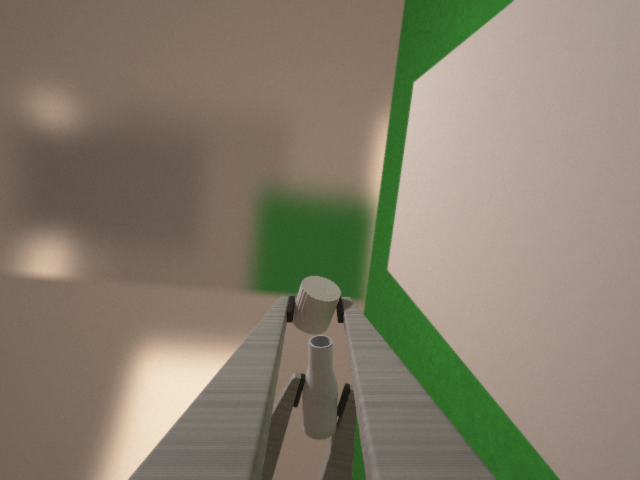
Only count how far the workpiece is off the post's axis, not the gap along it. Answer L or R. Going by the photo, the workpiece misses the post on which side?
L
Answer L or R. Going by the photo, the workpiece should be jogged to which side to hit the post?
R
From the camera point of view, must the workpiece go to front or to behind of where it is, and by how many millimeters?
To behind, 6 mm
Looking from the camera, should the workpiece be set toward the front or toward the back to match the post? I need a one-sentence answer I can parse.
It should be set toward the back.
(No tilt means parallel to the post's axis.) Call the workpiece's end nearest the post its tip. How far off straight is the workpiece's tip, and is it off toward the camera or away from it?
13°, away from the camera
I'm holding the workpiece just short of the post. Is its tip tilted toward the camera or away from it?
Away from the camera.
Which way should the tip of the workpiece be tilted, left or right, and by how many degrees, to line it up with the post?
Right, 15 degrees
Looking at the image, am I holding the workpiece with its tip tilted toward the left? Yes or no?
Yes
